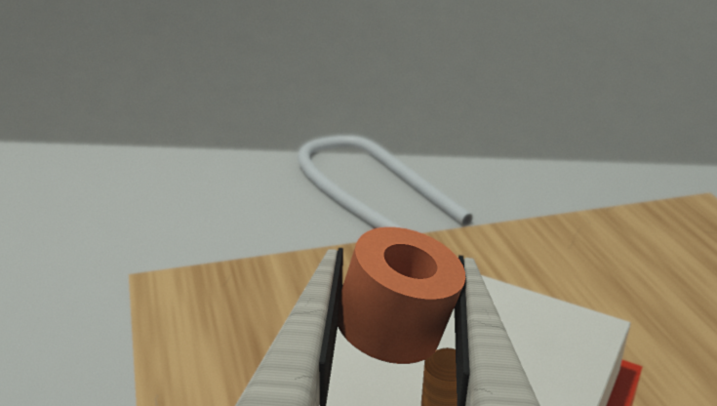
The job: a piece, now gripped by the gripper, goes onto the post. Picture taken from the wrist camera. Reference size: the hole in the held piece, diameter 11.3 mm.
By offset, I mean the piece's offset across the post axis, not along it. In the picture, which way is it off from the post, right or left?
left
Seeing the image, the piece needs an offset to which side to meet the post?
The right
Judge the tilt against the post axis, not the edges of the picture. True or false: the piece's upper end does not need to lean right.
true
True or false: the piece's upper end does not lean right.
false
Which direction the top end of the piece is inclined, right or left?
It is inclined to the right.
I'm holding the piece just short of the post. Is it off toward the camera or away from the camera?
It's off toward the camera.
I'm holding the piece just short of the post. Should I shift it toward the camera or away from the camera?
I should shift it away from the camera.
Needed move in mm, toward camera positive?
-5 mm
